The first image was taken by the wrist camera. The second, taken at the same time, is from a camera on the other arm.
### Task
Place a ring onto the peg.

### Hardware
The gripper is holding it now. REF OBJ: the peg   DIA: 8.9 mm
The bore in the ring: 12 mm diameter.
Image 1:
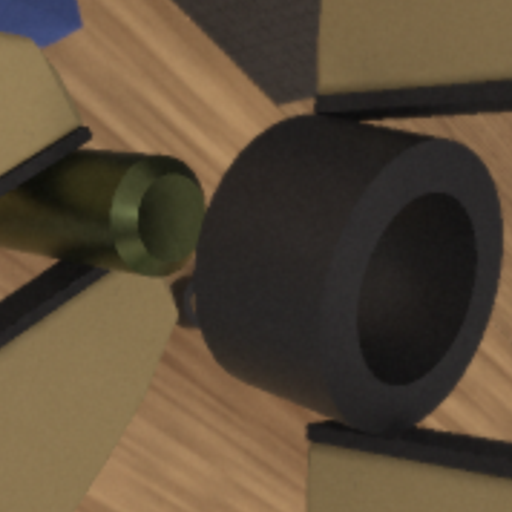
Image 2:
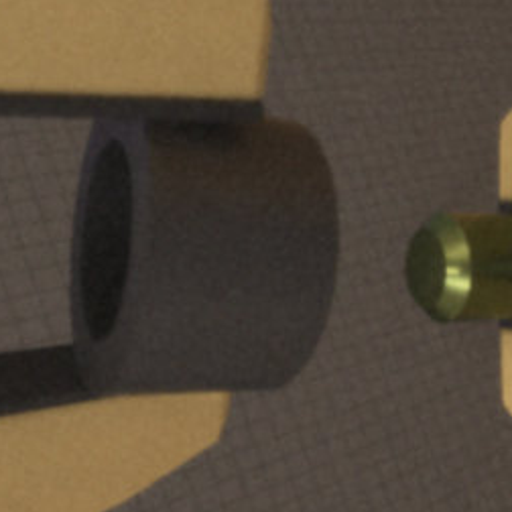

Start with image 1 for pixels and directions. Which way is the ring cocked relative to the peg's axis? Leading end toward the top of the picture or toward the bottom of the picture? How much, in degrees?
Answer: Up, 6.2 deg
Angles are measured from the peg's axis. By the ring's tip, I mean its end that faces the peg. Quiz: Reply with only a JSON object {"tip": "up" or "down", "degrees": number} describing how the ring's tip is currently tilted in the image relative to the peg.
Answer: {"tip": "up", "degrees": 6.2}
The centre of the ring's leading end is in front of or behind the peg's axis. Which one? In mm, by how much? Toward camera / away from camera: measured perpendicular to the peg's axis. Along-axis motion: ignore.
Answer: Behind, 0.5 mm
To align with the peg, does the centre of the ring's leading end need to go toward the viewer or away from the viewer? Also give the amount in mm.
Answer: Toward, 0.5 mm
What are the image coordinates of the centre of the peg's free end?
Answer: (172, 218)
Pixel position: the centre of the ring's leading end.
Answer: (294, 252)
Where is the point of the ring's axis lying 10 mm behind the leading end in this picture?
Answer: (417, 289)
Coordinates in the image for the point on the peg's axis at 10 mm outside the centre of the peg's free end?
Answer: (273, 232)
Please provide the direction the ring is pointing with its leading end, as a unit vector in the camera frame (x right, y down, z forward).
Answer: [-0.78, -0.25, 0.57]
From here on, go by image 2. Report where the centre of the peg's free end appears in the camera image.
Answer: (425, 268)
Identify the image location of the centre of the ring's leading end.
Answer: (277, 255)
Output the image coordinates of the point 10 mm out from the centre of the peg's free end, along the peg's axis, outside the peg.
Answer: (299, 271)
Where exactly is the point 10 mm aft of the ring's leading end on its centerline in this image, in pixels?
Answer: (109, 240)
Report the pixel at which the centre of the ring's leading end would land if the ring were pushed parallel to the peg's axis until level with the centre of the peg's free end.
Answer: (427, 253)
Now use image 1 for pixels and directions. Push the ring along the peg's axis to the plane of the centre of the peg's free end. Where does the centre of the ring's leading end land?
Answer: (176, 234)
